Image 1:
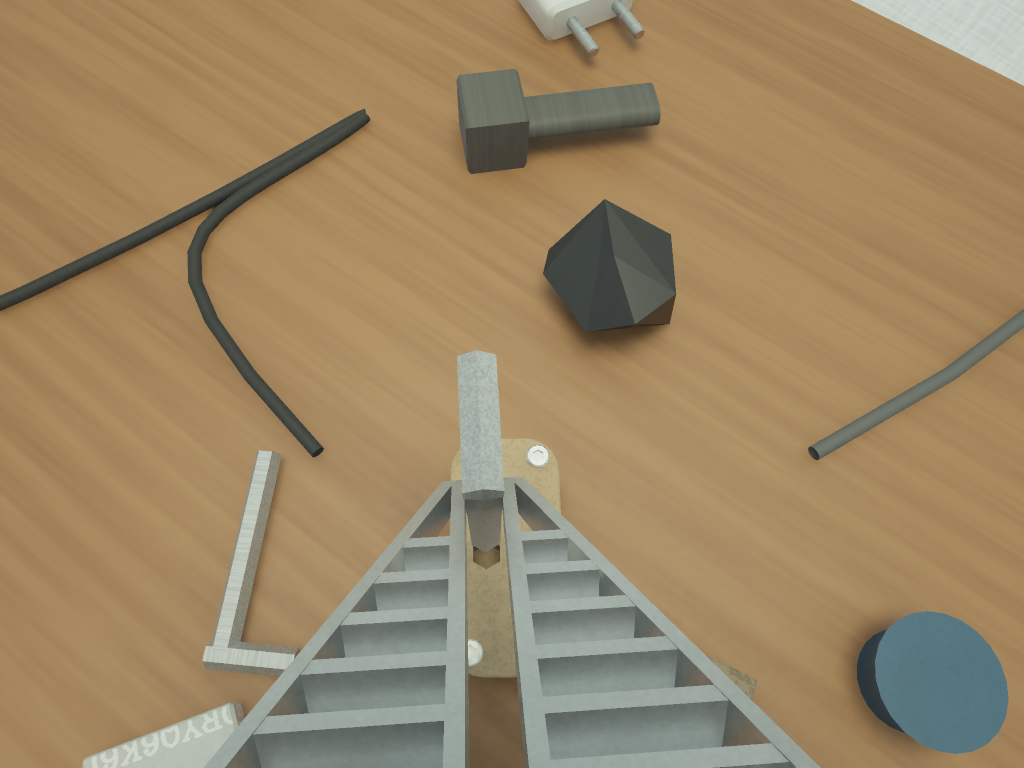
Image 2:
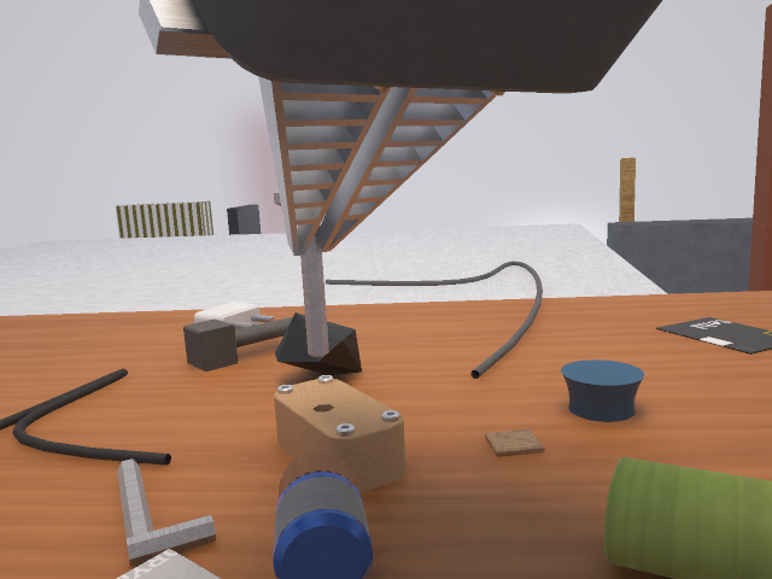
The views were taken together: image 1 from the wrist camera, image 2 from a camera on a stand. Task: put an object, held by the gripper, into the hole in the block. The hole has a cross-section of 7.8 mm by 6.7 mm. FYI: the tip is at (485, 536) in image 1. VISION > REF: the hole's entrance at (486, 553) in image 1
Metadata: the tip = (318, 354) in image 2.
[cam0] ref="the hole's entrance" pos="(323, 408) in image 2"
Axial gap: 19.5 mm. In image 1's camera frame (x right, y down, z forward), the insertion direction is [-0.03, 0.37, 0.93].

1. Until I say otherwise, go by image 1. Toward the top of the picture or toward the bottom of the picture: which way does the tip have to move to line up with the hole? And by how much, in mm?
Down, 0.6 mm

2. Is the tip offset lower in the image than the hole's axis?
No

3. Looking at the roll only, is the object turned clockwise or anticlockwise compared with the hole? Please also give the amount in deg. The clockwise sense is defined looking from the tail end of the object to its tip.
Anticlockwise, 3°
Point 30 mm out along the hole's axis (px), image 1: (485, 530)
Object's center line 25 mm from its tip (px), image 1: (484, 512)
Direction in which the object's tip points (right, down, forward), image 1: [-0.03, 0.37, 0.93]
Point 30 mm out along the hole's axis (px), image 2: (317, 325)
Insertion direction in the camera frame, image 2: [0.05, 0.98, 0.19]
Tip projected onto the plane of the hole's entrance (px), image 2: (322, 407)
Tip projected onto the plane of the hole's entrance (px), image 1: (486, 550)
